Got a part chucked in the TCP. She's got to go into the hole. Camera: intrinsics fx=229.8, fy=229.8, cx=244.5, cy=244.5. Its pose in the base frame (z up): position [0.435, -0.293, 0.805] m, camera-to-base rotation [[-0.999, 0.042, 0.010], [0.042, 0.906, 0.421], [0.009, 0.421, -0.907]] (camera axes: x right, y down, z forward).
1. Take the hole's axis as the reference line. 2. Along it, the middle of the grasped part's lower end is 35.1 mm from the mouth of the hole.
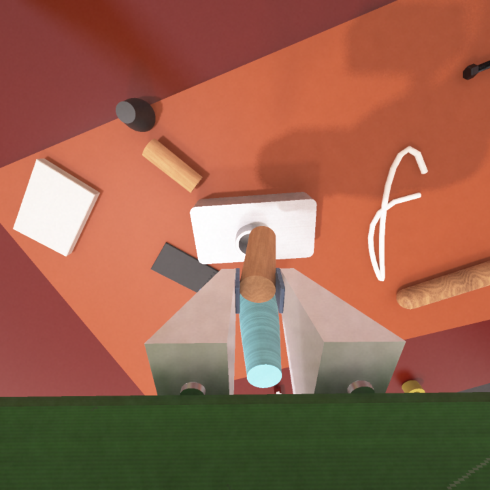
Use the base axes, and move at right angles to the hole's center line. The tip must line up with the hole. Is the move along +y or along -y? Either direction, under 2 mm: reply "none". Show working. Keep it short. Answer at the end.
Move right ≈ -8.9 mm, along [-1.00, -0.09, 0.00]
Move farther from the camera ≈ 19.7 mm, along [-0.09, 1.00, 0.00]
y: -8.9 × -0.09 + 19.7 × 1.0 = 20.5 mm
Answer: +y

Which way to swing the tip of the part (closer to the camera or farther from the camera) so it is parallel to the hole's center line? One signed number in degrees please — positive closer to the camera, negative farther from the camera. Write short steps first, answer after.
Tip at (262, 237)
30 mm back along its center line: (259, 268)
If it were straight, that would be at (267, 261)
The difference has a component of 6.4 px farther from the camera
At about 1.74 px/mm, that's 6.4 / 1.74 = 3.7 mm
Its back end leans asin(3.7 / 30) = 7° that way, so its tip points closer to the camera
Answer: -7

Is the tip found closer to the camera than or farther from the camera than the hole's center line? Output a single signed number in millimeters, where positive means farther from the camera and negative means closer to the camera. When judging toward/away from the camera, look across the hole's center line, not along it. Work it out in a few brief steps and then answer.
Tip at (262, 237), hole at (250, 244)
Gap along the axis ≈ 35.1 mm
Pushed straight in, it lands at (258, 219)
Its miss has a component of 23.8 px closer to the camera
Scale that way ≈ 1.21 px/mm
Offset = 23.8 / 1.21 = 19.7 mm
Answer: -19.7

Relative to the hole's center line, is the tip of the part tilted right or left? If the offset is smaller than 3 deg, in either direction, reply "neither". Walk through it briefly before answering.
Tip at (262, 237)
30 mm back along its center line: (259, 268)
If it were straight, that would be at (267, 261)
The difference has a component of 8.6 px left
At about 2.01 px/mm, that's 8.6 / 2.01 = 4.3 mm
Its back end leans asin(4.3 / 30) = 8° that way, so its tip points right
Answer: right

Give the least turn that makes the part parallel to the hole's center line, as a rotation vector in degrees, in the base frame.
[8, -8, 0]

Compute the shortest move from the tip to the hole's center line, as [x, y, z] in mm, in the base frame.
[7.1, 20.4, 0.0]

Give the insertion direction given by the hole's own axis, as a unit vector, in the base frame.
[0.00, 0.00, -1.00]

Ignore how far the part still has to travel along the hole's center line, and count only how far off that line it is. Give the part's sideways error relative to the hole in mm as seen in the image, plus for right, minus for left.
+8.9 mm

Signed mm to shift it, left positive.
8.9 mm
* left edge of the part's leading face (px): (249, 238)
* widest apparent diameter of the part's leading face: 27 px
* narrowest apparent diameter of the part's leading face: 23 px
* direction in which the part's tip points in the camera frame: [0.12, -0.54, 0.83]
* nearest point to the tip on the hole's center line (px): (251, 267)
